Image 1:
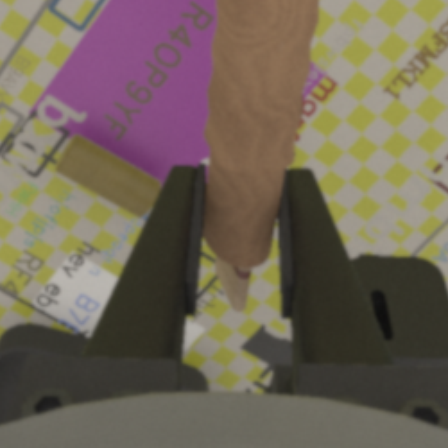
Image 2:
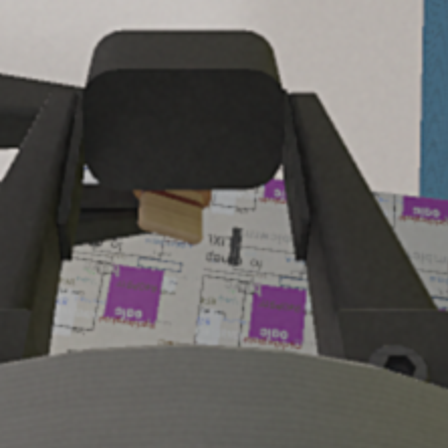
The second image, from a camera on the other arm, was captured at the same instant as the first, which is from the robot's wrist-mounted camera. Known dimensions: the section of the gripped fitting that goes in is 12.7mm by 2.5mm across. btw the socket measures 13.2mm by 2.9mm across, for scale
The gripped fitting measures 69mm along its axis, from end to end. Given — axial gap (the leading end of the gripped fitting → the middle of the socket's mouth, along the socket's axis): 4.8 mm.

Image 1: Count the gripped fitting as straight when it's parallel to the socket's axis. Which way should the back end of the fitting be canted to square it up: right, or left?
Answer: It should be canted left.
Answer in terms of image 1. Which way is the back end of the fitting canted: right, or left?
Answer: It's canted right.
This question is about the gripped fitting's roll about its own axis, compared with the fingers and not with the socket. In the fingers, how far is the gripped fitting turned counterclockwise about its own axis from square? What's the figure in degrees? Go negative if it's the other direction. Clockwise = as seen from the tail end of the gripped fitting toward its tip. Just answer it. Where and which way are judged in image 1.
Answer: 21
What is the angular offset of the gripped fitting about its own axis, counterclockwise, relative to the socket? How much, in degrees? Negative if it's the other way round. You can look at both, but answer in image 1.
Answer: 21
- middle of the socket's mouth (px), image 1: (381, 314)
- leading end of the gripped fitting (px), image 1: (229, 288)
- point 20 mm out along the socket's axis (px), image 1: (395, 232)
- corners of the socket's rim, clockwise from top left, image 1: (369, 289), (384, 290), (394, 340), (378, 340)
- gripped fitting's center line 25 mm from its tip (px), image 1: (243, 180)
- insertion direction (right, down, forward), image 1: [-0.01, 0.84, 0.54]
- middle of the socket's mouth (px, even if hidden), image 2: (164, 107)
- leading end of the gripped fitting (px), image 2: (171, 232)
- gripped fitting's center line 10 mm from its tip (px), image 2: (172, 198)
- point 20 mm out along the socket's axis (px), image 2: (166, 58)
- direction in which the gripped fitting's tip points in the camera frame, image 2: [-0.01, 0.51, -0.86]
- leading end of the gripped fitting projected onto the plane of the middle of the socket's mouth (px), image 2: (170, 248)
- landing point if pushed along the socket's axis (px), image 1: (229, 307)
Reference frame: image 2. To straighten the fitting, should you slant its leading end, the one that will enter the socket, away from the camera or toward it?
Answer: toward
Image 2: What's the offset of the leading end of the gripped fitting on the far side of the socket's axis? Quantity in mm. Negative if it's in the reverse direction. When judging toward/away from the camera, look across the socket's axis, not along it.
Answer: 28.8
